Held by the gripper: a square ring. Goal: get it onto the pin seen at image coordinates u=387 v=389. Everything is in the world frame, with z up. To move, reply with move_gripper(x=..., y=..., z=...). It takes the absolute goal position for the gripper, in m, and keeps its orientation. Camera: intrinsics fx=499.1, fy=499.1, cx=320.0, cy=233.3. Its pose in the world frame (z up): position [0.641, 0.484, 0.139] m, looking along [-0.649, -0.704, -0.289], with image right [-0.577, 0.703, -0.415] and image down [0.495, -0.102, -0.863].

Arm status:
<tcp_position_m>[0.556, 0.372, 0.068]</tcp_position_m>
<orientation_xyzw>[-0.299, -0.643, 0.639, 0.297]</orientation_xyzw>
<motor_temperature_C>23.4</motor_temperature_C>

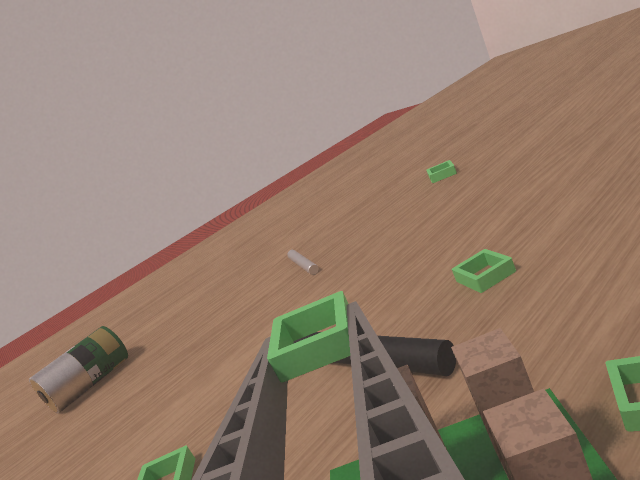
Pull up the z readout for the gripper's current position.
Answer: 0.068 m
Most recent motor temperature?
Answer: 23.4 C
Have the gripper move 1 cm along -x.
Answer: move_gripper(x=0.546, y=0.372, z=0.068)
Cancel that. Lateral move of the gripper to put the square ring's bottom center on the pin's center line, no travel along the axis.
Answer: move_gripper(x=0.554, y=0.389, z=0.068)
